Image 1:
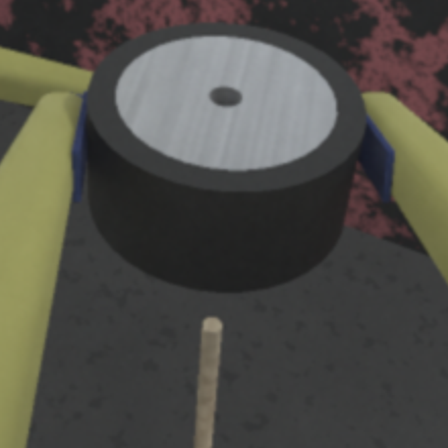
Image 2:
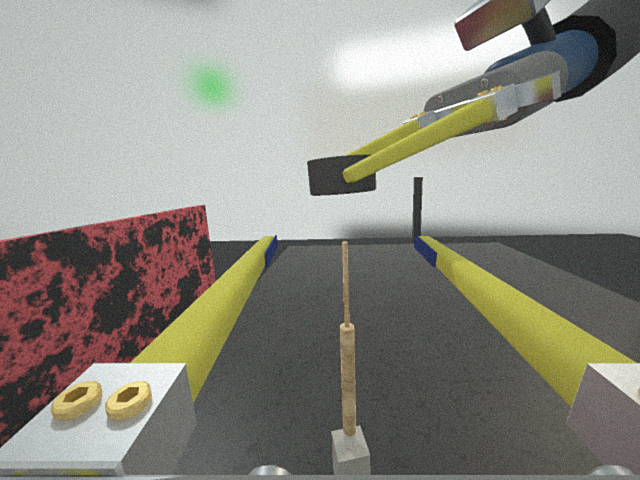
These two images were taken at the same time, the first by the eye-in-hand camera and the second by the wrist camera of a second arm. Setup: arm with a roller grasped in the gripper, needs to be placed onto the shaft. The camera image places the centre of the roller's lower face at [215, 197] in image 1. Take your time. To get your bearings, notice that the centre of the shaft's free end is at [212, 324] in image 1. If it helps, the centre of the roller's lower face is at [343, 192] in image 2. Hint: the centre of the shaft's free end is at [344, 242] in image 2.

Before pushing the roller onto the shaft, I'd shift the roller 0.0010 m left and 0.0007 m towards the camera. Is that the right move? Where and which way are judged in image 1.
Not yet. That move goes the wrong way. Swing the roller's back end 2° towards the camera, pivoting on its bottom. Move the roller 0.0010 m right and 0.0007 m towards the camera. Then push it straight on.
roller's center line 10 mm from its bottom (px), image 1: [220, 147]
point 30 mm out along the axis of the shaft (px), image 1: [221, 203]
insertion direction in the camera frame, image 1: [0.00, 0.79, 0.62]
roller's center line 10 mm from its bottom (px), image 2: [341, 175]
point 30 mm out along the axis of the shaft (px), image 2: [343, 193]
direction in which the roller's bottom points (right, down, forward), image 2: [0.09, 0.98, 0.19]
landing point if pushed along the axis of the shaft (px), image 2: [344, 242]
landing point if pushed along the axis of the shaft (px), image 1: [206, 320]
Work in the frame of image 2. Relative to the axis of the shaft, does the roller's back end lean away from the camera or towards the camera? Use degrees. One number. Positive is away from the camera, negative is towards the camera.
0
